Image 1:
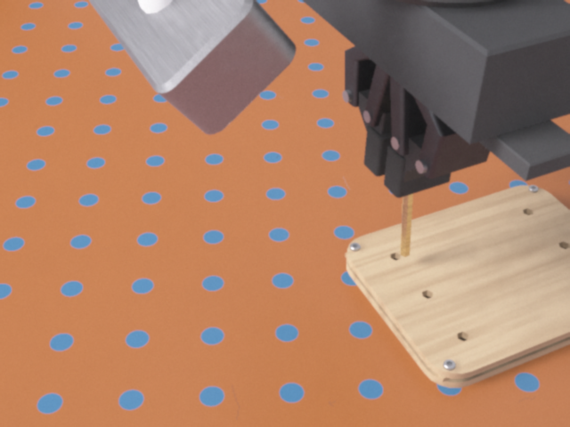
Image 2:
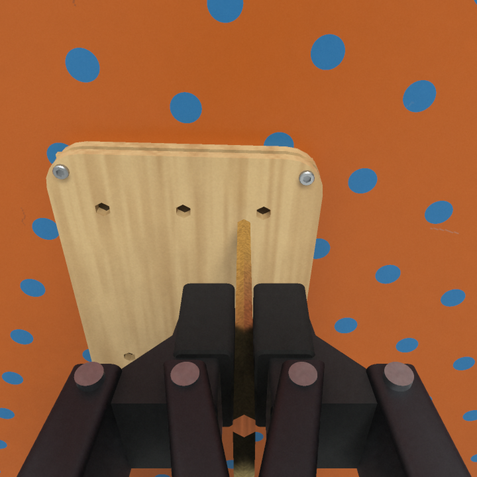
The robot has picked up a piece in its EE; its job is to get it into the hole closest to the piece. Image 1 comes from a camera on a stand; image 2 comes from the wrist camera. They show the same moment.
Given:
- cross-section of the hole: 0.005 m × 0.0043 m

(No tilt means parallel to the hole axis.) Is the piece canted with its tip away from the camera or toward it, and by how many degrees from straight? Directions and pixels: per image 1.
Tip away from the camera, 3°
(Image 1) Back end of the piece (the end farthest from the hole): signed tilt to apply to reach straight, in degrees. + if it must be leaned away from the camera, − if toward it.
3°
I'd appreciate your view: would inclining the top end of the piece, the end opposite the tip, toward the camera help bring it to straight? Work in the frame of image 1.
No
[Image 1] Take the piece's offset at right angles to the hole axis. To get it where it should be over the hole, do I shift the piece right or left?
left
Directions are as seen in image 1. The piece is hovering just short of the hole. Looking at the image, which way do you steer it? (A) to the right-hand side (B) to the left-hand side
B
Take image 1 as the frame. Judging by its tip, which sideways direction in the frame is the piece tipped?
Right
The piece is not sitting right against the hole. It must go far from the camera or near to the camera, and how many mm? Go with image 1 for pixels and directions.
Far from the camera, by 5 mm.
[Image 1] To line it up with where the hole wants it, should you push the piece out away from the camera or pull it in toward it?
Push out
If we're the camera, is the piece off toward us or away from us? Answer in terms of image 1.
toward us
